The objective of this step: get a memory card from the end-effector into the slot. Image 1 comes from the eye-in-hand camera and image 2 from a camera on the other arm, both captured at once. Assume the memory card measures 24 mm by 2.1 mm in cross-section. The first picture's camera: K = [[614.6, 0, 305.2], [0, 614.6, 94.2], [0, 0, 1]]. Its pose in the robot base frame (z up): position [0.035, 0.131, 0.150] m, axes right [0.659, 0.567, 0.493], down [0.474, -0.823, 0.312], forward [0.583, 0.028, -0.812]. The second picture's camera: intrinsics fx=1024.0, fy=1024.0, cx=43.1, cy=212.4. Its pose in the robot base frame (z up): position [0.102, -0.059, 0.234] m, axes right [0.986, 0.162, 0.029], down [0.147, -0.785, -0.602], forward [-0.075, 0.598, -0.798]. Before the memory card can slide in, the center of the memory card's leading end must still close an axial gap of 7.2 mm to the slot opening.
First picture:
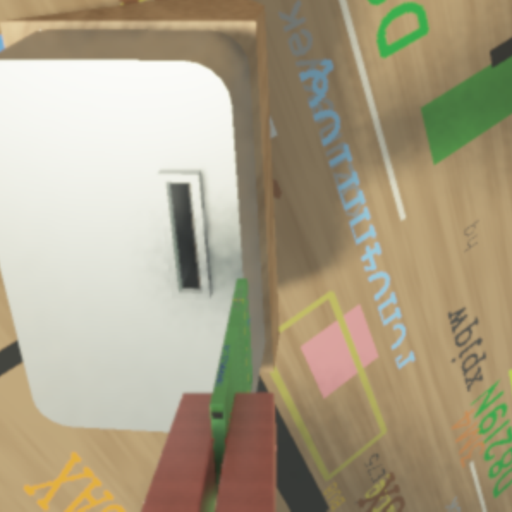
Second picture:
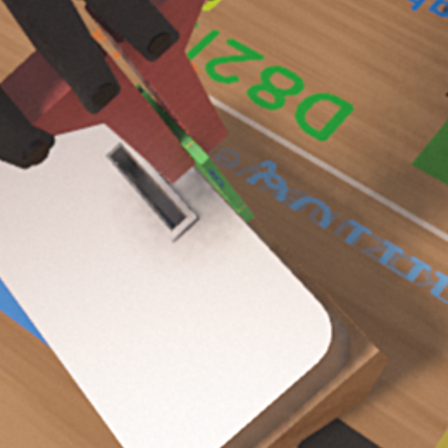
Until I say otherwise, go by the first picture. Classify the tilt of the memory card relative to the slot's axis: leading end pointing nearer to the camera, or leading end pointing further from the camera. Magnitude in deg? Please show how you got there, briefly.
If it were straight, the memory card would be seen about 44° from end-on
It's seen about 39° from end-on
Its rear end leans 44 - 39 = 5° nearer to the camera, so its leading end points further from the camera
=> 5° further
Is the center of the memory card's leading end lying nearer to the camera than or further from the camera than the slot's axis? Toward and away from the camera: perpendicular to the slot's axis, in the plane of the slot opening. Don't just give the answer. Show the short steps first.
The first picture: leading end at (245, 328), slot at (184, 239)
The second picture: leading end at (217, 183), slot at (145, 185)
Let g be the gap along the axis, d the offset away from the first picture's camera, and s the offset to the right in the first picture
s ≈ 17.3 mm
In the first picture it looks 11.5 mm out along the axis: 0.62 g + 0.78 d - 0.08 s = 11.5
In the second picture it looks -12.3 mm out along the axis: 0.46 g - 0.78 d - 0.41 s = -12.3
Solving: g = 7.1 mm, d = 10.9 mm
=> further
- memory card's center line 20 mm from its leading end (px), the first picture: (232, 406)
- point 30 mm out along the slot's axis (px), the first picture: (135, 350)
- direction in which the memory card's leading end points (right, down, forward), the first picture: [0.02, -0.30, 0.95]
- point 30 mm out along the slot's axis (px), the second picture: (94, 144)
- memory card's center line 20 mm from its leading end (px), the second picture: (188, 147)
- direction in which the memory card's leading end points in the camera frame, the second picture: [0.44, 0.36, 0.82]
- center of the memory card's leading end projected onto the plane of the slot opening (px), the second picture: (227, 193)
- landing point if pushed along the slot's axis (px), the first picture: (250, 304)
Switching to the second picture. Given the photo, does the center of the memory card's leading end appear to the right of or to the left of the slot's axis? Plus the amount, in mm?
19.8 mm right
